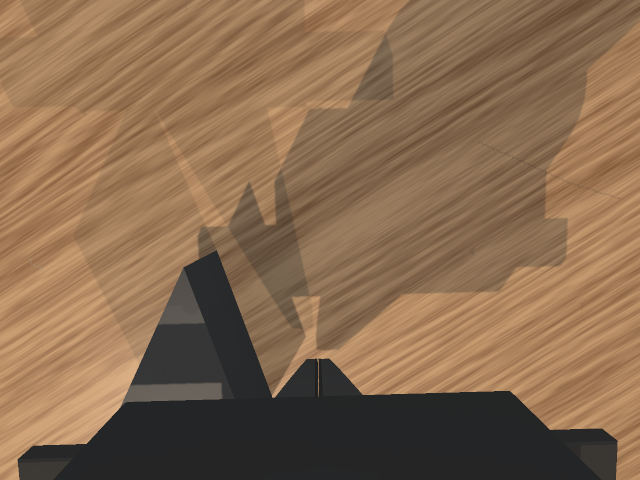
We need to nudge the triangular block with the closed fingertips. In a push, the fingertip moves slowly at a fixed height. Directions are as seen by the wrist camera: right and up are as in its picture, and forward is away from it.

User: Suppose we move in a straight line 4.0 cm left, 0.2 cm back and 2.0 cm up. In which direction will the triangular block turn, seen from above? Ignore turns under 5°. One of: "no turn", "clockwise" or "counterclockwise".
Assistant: counterclockwise
